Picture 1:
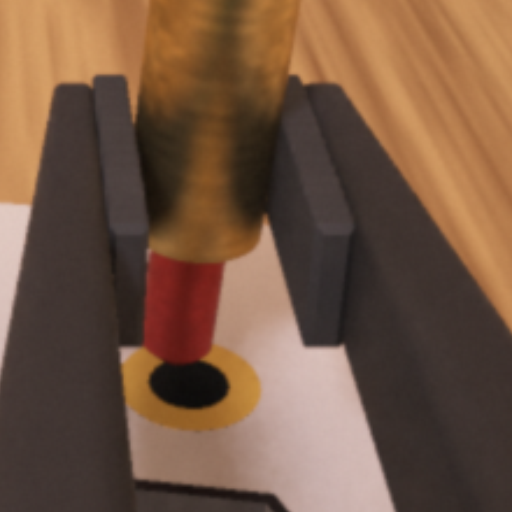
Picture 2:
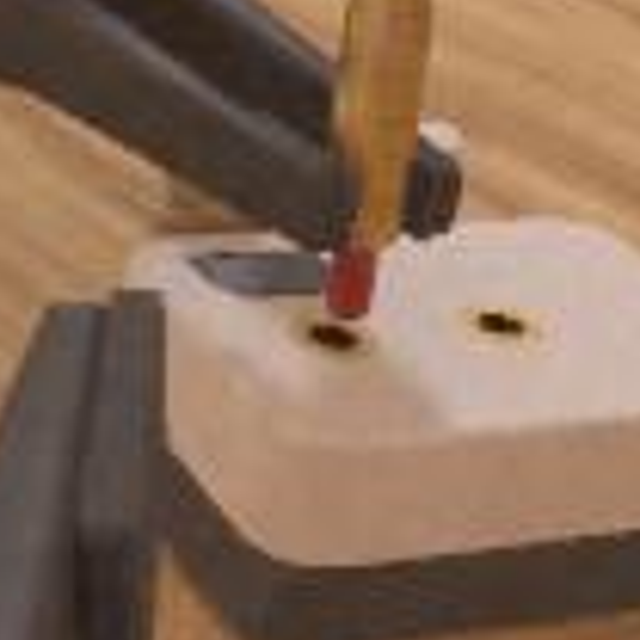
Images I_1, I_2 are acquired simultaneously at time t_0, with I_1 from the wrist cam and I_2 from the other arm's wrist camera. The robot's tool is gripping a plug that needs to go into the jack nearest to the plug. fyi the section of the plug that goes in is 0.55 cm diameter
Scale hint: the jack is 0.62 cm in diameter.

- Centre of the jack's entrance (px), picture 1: (188, 383)
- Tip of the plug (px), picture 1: (174, 348)
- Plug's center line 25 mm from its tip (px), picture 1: (217, 48)
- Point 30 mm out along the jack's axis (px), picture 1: (213, 24)
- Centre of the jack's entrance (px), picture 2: (333, 337)
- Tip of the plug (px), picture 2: (347, 313)
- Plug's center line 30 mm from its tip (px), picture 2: (380, 79)
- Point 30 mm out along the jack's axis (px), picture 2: (379, 103)
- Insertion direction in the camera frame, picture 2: [-0.17, 0.89, 0.42]
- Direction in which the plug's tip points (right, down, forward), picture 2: [-0.12, 0.88, 0.46]
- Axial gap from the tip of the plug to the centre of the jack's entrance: 3.1 mm
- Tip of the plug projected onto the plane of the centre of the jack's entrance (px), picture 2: (342, 337)
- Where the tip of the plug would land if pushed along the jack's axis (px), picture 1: (172, 381)
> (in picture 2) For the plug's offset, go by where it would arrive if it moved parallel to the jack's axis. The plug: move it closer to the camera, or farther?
Closer
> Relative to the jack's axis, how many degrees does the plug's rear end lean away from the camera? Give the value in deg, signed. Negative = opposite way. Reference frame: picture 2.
-2.6
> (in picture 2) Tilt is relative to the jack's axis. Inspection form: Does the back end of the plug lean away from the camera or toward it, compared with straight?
The back end leans 2.6° toward the camera.
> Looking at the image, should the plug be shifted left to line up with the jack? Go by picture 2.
Yes
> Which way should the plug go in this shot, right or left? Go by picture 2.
It should go left.
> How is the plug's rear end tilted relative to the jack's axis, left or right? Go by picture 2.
Left
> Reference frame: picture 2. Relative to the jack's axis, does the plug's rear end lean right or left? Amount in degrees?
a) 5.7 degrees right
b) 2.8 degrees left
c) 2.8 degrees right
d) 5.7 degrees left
b
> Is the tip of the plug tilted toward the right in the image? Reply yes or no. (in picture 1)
no
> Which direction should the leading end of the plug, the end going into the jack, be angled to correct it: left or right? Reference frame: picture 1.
right
